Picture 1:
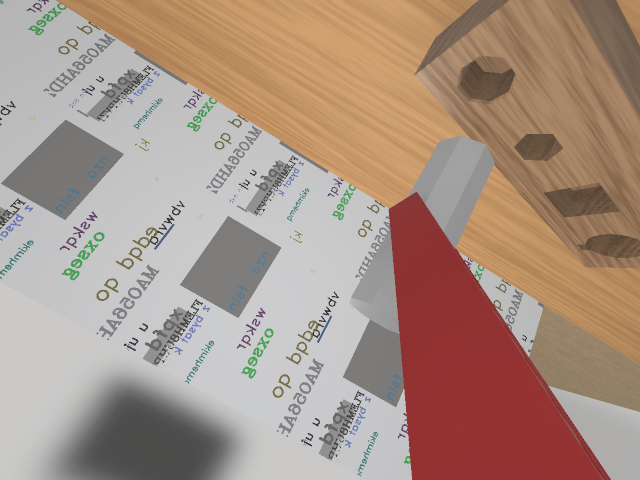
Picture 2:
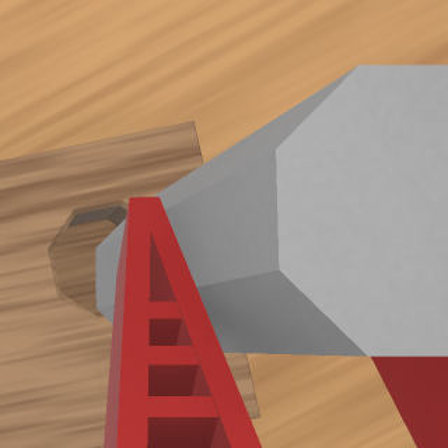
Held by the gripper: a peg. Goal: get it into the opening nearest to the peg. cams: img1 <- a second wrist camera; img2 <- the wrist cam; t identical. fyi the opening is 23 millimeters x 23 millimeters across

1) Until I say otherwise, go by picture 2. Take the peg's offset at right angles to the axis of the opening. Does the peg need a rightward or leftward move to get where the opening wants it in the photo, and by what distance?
Leftward, 1.7 mm
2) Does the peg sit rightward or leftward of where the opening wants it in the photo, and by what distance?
Rightward, 1.7 mm
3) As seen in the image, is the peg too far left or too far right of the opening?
Too far right
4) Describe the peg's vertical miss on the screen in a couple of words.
Too far down
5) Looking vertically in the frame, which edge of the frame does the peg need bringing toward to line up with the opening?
The top edge
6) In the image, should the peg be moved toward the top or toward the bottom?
Top
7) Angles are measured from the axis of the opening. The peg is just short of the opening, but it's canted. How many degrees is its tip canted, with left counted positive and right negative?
+4°
